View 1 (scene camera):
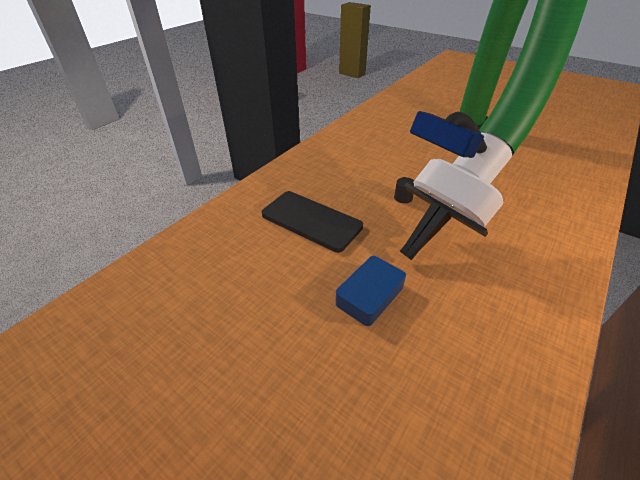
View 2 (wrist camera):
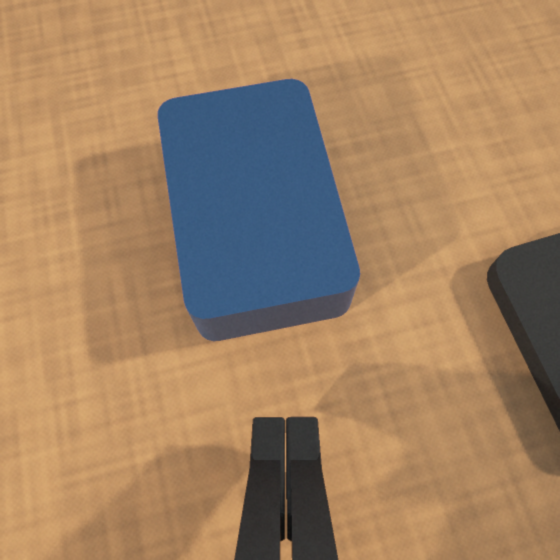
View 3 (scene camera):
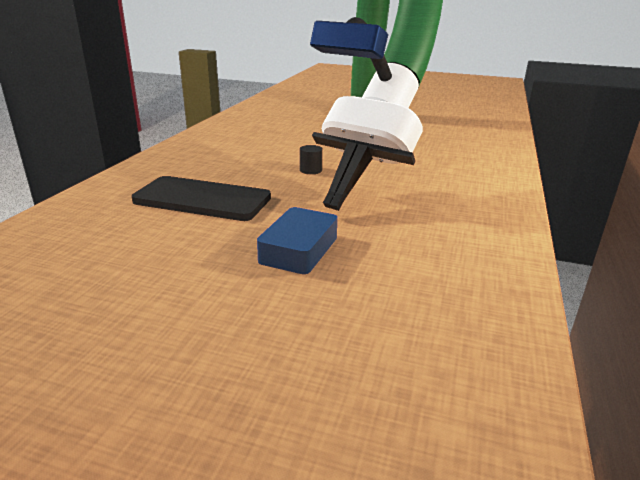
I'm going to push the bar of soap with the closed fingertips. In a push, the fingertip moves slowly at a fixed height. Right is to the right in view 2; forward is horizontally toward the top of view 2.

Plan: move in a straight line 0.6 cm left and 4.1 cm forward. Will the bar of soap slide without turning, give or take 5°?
Yes.

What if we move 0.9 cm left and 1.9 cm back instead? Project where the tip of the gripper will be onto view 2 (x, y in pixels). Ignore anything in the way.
(251, 507)
